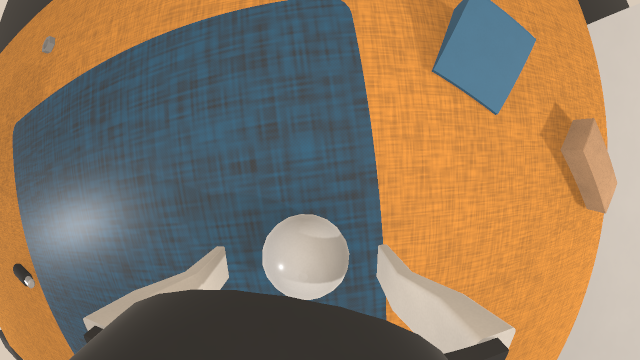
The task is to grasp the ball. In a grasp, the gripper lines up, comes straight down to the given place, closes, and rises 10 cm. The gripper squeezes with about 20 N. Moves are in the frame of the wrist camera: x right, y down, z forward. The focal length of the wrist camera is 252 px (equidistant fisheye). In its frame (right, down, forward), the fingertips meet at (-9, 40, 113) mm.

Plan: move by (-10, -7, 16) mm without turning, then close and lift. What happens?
It's held firmly, and lifts cleanly.

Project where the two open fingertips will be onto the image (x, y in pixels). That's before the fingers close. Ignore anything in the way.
(219, 239) and (352, 239)

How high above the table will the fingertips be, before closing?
13 mm

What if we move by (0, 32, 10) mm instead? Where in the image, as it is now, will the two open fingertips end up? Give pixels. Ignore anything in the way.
(238, 310) and (369, 310)

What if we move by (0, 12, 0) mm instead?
(228, 284) and (375, 284)
